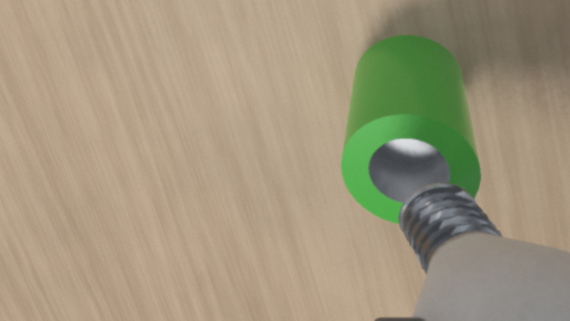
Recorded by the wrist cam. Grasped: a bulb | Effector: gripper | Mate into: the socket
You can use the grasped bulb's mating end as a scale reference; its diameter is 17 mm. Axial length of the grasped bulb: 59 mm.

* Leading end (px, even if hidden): x=435, y=212
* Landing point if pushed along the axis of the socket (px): x=433, y=182
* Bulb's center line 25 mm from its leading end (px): x=492, y=299
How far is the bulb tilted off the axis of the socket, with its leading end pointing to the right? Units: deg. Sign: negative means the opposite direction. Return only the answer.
-20.1
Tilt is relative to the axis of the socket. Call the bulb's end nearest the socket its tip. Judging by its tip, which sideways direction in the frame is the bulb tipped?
Left
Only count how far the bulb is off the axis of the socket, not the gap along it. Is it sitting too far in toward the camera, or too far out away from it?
Too far out away from it
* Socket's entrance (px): x=408, y=171
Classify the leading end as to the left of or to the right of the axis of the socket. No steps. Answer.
Right
